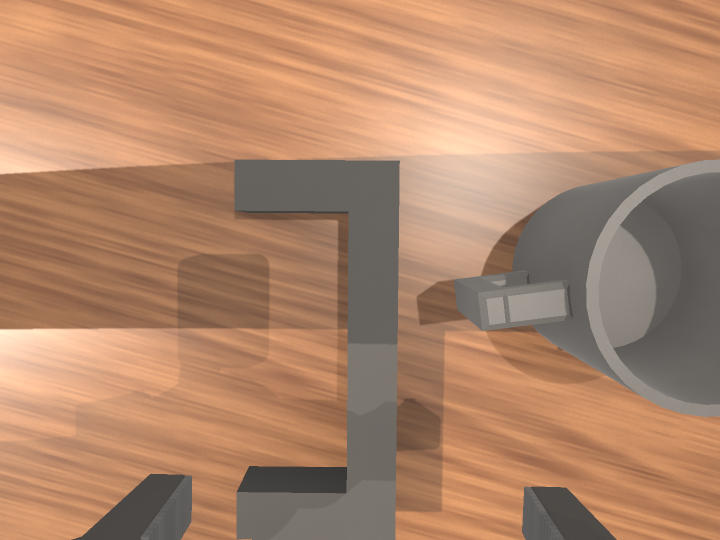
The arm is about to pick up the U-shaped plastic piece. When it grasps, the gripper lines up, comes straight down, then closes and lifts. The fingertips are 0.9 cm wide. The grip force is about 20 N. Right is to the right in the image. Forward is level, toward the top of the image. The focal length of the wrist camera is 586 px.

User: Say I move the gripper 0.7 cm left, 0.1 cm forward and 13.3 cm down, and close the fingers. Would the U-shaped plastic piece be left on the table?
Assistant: No

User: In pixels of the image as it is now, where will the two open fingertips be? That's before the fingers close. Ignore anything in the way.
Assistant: (268, 350) and (419, 354)

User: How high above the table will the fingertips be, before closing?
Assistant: 0.7 cm
